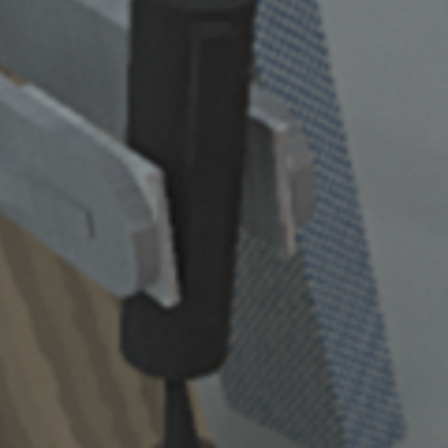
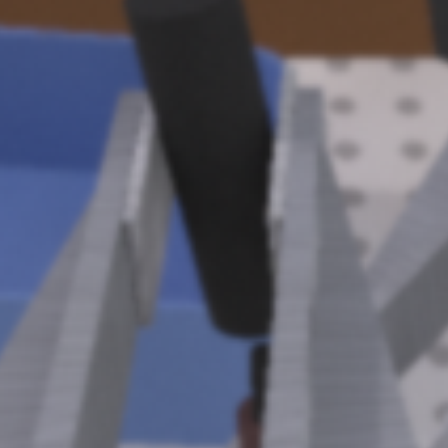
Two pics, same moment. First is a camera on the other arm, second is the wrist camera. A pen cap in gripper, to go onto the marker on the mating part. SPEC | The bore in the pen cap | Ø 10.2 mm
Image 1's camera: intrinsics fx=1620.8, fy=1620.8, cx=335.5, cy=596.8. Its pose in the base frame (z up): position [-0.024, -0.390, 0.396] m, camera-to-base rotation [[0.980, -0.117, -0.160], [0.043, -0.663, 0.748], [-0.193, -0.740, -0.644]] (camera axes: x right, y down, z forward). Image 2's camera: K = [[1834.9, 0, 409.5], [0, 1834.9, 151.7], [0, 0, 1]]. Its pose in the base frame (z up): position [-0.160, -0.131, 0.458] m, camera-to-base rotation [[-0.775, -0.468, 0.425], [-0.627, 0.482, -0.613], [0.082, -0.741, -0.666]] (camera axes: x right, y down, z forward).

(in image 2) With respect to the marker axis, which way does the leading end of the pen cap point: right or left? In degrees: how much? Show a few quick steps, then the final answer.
Leading end at (261, 308)
30 mm back along its center line: (203, 80)
If it were straight, that would be at (233, 89)
The difference has a component of 28.4 px left
At about 9.6 px/mm, that's 28.4 / 9.6 = 3.0 mm
Its tail end leans asin(3.0 / 30) = 6° that way, so its leading end points right
Answer: 6° right
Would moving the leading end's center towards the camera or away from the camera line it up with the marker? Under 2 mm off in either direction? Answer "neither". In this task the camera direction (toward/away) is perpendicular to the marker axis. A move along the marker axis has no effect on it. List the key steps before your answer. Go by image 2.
Image 2: leading end at (261, 308), marker at (261, 349)
Image 1: leading end at (174, 352), marker at (175, 384)
Let g be the gap along the axis, d the offset away from image 2's camera, and s the offset to the right in image 2
s ≈ 0.6 mm
In image 2 it looks 4.6 mm out along the axis: 0.75 g + 0.66 d = 4.6
In image 1 it looks 3.5 mm out along the axis: 0.83 g - 0.44 d - 0.34 s = 3.5
Solving: g = 5.1 mm, d = 1.2 mm
Answer: neither
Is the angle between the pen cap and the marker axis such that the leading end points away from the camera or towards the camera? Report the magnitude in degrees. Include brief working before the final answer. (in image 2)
If it were straight, the pen cap would be seen about 50° from end-on
It's seen about 55° from end-on
Its tail end leans 55 - 50 = 5° away from the camera, so its leading end points towards the camera
Answer: 5° towards
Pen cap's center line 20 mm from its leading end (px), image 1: (183, 186)
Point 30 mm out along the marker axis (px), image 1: (149, 135)
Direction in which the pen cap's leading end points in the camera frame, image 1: [-0.11, 0.75, 0.65]
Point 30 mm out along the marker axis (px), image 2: (233, 136)
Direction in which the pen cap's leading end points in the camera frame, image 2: [0.16, 0.84, 0.51]
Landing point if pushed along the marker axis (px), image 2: (266, 342)
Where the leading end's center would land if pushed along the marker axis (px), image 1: (178, 390)
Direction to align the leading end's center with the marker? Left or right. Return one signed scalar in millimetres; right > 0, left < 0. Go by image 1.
-0.3
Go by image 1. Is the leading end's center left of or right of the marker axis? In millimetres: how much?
0.3 mm right
